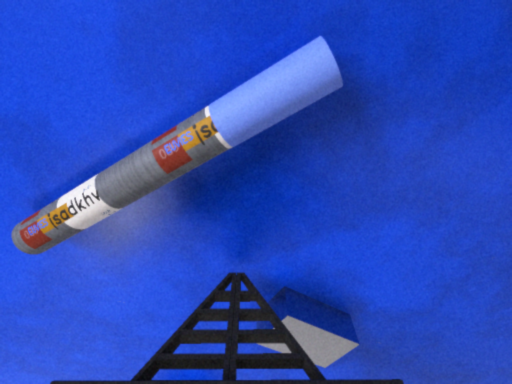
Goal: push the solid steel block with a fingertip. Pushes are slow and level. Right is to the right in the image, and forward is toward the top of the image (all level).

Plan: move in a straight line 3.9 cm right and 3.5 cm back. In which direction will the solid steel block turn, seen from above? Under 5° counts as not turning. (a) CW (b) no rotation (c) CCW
a

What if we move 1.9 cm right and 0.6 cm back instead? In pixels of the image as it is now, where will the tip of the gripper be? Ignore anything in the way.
(274, 283)
